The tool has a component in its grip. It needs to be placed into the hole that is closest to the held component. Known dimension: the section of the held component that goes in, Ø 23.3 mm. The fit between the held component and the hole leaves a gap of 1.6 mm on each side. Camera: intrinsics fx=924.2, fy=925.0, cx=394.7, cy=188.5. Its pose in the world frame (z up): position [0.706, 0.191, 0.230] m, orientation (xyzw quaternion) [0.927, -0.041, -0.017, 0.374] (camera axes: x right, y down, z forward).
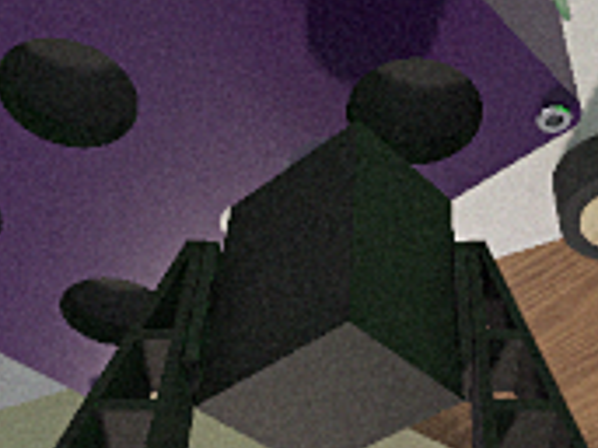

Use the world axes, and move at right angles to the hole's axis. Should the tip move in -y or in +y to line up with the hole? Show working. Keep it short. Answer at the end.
Move right ≈ 13.6 mm, along [0.99, -0.12, 0.00]
Move away from the camera ≈ -7.3 mm, along [-0.12, -0.99, 0.00]
y: 13.6 × -0.12 + -7.3 × -0.99 = 5.6 mm
Final answer: +y

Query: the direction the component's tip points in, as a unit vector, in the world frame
[0.00, 0.00, -1.00]

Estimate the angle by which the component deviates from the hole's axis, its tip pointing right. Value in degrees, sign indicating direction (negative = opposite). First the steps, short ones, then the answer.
Tip at (342, 179)
30 mm back along its center line: (334, 302)
If it were straight, that would be at (334, 302)
The difference has a component of 0.0 px left
At about 6.0 px/mm, that's 0.0 / 6.0 = 0.0 mm
Its tail end leans asin(0.0 / 30) = 0° that way
Final answer: 0

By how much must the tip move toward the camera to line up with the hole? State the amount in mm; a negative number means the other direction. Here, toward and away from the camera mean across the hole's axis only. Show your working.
Tip at (342, 179), hole at (414, 114)
Gap along the axis ≈ 10.9 mm
Pushed straight in, it lands at (344, 141)
Its miss has a component of 28.5 px away from the camera
Scale that way ≈ 3.91 px/mm
Offset = 28.5 / 3.91 = 7.3 mm
Final answer: +7.3

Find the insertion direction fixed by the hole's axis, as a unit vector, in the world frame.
[0.00, 0.00, -1.00]
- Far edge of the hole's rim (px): (411, 164)
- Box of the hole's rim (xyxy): [346, 58, 483, 164]
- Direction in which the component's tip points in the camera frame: [0.00, -0.69, 0.72]
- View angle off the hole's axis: 39°
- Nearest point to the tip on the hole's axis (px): (415, 151)
